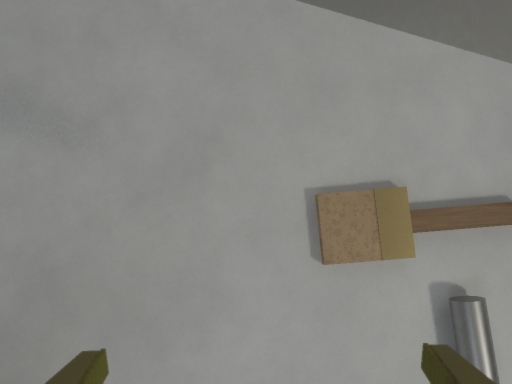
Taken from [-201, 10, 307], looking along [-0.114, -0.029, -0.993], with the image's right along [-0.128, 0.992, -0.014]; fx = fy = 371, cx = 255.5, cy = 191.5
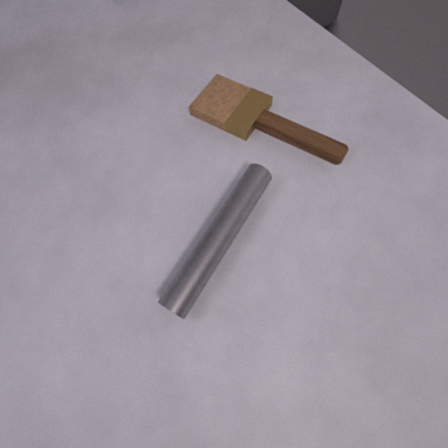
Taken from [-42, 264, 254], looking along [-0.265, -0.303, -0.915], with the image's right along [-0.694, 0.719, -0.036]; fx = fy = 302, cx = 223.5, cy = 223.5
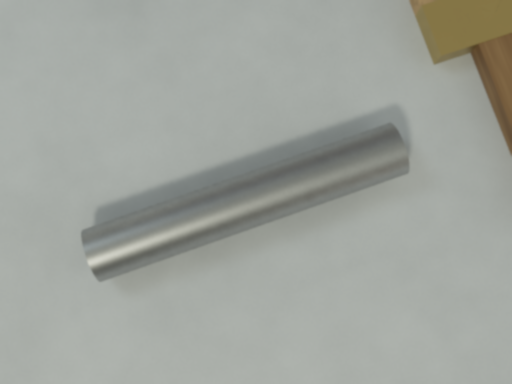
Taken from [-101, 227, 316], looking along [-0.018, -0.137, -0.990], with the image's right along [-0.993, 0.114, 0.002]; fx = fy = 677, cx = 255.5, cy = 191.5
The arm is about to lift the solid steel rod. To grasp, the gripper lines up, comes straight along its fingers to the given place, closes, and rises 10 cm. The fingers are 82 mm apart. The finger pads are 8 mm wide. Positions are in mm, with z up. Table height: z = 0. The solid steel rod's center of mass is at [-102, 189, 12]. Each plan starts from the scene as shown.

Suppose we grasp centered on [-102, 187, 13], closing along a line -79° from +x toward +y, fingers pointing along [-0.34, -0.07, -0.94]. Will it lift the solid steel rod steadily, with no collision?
Yes.

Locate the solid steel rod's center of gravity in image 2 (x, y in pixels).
[219, 235]

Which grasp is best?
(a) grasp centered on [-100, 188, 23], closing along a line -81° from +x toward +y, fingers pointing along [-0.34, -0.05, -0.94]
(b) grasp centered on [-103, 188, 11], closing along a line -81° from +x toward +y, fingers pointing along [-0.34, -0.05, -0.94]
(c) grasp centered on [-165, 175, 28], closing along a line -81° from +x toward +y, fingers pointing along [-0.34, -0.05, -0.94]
(b)

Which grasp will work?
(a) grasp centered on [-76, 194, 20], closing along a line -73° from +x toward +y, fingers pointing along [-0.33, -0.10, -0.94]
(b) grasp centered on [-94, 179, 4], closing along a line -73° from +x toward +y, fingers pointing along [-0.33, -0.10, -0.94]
(b)

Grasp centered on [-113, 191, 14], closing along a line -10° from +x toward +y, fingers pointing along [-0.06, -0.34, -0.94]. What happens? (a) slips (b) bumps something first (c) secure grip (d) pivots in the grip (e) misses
b

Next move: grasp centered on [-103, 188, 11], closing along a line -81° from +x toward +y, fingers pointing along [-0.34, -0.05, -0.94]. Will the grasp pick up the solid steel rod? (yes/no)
yes

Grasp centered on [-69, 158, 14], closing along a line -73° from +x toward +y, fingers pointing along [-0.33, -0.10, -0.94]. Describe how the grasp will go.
A finger hits the solid steel rod on the way in.

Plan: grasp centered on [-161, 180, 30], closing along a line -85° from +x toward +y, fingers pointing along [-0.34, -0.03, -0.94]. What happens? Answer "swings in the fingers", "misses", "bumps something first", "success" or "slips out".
misses

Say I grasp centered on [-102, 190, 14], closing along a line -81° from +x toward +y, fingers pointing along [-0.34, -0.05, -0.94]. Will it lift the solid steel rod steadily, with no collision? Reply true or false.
true
